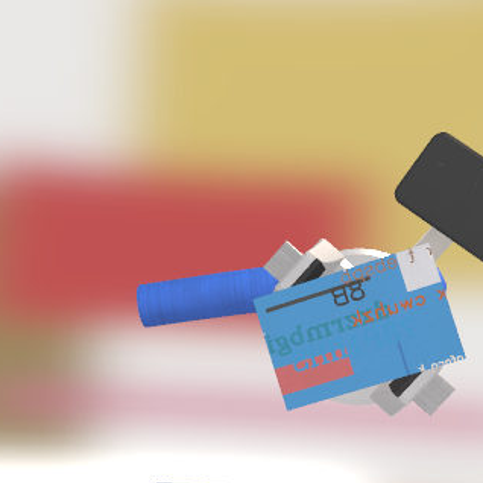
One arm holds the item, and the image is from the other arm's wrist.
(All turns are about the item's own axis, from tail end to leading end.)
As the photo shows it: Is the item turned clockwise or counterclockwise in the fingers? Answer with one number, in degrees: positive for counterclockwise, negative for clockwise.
-31
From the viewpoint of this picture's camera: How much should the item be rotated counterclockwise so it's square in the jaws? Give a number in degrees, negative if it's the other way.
31
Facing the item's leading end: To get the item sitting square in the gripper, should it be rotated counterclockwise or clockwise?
counterclockwise
